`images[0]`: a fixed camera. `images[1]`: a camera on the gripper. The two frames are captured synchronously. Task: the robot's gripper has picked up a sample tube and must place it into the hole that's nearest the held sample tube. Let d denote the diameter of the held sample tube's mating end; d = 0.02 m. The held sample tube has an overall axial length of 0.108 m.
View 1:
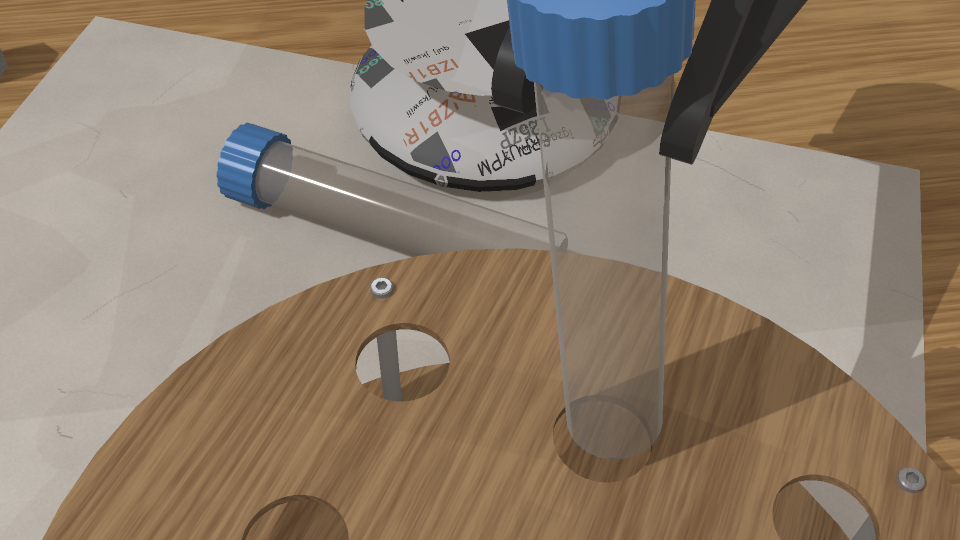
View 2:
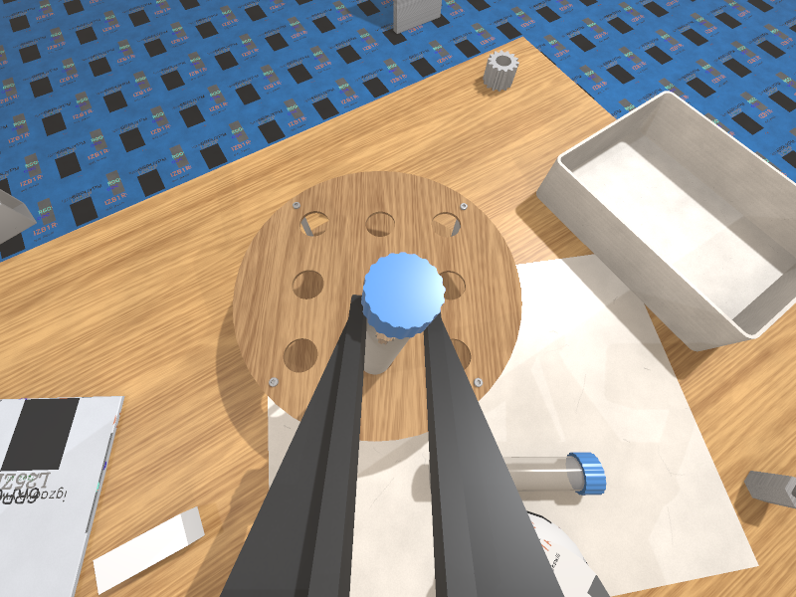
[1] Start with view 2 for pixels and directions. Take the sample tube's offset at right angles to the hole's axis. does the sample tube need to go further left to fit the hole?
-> no

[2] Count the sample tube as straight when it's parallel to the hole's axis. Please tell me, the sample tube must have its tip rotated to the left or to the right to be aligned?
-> To the right.

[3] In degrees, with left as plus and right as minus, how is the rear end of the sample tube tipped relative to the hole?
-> -8°

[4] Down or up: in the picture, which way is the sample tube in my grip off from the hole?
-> down

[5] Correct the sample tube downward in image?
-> No
